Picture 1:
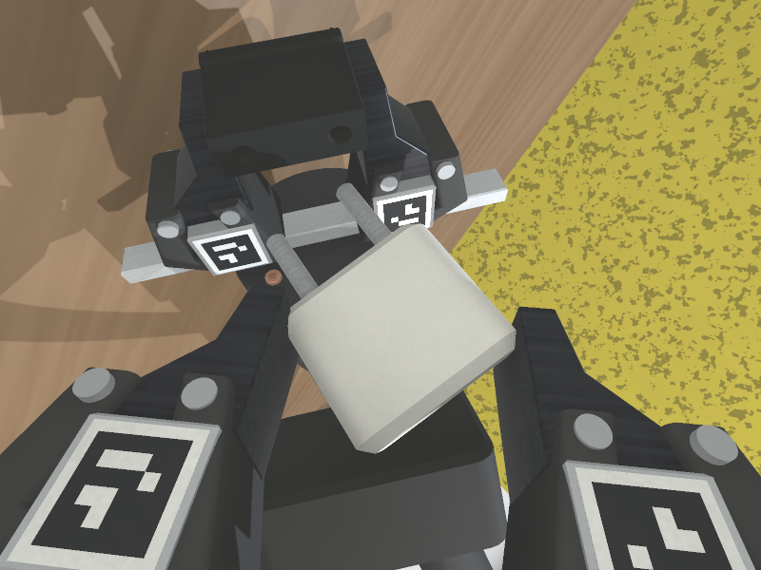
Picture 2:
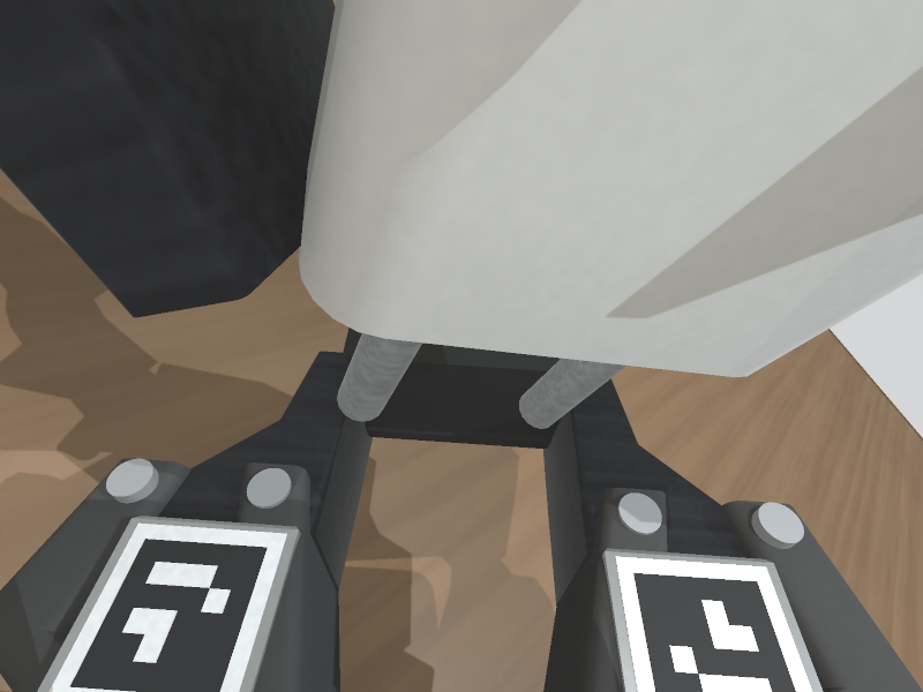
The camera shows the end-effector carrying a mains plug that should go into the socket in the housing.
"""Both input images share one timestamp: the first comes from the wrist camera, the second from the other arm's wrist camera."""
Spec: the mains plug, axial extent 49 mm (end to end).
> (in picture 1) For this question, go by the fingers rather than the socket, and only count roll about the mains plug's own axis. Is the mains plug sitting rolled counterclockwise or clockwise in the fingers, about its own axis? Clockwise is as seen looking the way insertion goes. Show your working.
Across its tip, its midline runs from (266, 244) to (350, 183)
Square in the fingers, that would run from (262, 239) to (352, 190)
So it's rolled about 13° counterclockwise
So: counterclockwise

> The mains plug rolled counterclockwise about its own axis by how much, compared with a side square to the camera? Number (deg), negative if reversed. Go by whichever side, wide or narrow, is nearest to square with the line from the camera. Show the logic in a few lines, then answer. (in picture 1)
Across its tip, its midline runs from (266, 244) to (350, 183)
Square to the camera, that would run from (266, 244) to (350, 184)
So it's rolled about 1° counterclockwise
So: 1

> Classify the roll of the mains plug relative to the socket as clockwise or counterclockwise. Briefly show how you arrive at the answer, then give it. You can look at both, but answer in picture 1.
Across its tip, its midline runs from (266, 244) to (350, 183)
Matched to the socket, that would run from (262, 240) to (352, 189)
So it's rolled about 11° counterclockwise
So: counterclockwise

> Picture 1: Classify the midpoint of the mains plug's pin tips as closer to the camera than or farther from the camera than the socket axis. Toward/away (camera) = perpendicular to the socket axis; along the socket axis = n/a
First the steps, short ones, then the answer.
Picture 1: tip at (308, 214), socket at (292, 145)
Picture 2: tip at (453, 407), socket at (465, 329)
Let g be the gap along the axis, d the offset away from picture 1's camera, and s the offset to the right in picture 1
s ≈ 0.4 mm
In picture 1 it looks 14.8 mm out along the axis: 0.72 g + 0.7 d = 14.8
In picture 2 it looks -7.9 mm out along the axis: 0.6 g - 0.8 d - 0.06 s = -7.9
Solving: g = 6.4 mm, d = 14.6 mm
So: farther

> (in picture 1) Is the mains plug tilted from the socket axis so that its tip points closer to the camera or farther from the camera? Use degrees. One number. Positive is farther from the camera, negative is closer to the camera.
3

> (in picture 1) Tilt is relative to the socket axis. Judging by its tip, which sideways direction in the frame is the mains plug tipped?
Left

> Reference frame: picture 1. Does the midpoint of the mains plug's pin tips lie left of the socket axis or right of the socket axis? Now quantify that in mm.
right, 0.4 mm
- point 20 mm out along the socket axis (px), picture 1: (309, 230)
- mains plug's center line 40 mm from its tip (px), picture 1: (415, 359)
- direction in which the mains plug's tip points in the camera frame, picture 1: [-0.56, -0.74, 0.37]
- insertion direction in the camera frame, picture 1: [-0.24, -0.89, 0.39]
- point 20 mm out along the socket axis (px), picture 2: (473, 204)
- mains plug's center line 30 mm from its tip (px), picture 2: (660, 164)
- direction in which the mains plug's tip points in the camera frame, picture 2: [-0.38, 0.53, 0.76]
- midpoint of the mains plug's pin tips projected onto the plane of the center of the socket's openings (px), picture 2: (452, 434)
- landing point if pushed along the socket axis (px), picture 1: (304, 191)

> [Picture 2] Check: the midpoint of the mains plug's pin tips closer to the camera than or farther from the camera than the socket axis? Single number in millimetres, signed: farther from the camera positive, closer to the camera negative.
-14.6

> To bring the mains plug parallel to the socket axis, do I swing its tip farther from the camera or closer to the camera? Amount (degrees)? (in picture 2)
farther, 2°
